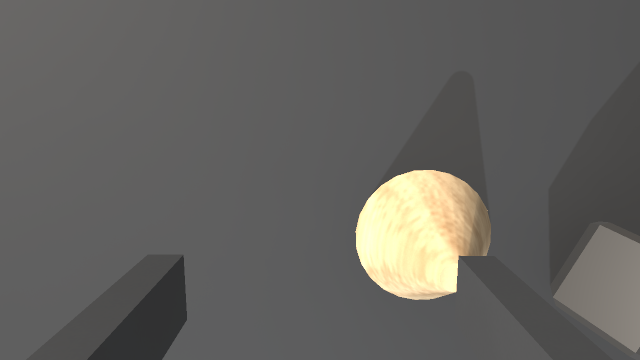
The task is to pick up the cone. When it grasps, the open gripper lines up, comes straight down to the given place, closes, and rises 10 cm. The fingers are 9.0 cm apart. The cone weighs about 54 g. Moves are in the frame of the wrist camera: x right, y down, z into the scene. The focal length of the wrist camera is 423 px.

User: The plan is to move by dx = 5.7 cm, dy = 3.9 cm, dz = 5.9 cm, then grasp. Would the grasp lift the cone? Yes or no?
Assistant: No
